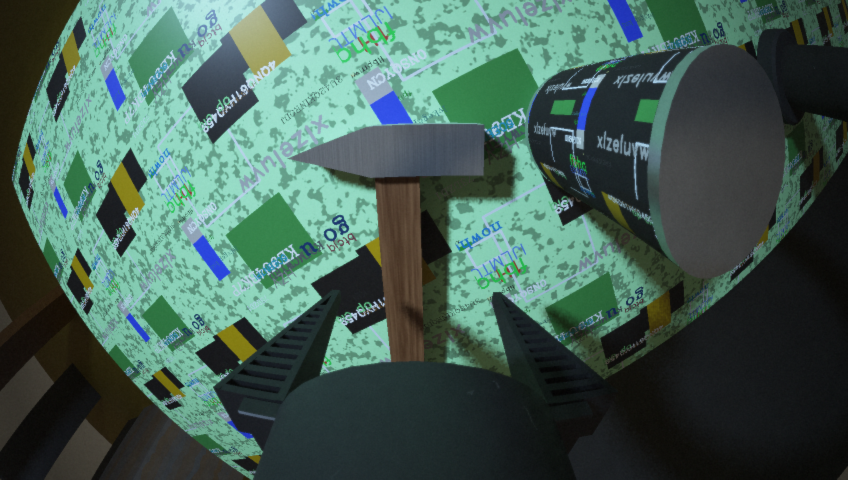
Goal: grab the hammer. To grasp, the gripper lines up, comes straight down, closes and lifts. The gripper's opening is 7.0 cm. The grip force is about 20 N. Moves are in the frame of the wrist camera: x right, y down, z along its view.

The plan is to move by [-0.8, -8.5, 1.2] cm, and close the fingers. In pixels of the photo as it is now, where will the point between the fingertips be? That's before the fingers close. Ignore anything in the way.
[402, 123]

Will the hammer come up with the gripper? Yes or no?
No

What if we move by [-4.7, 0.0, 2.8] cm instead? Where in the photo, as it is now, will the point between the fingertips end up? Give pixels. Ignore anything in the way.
[333, 286]

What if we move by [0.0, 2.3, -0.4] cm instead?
[416, 347]
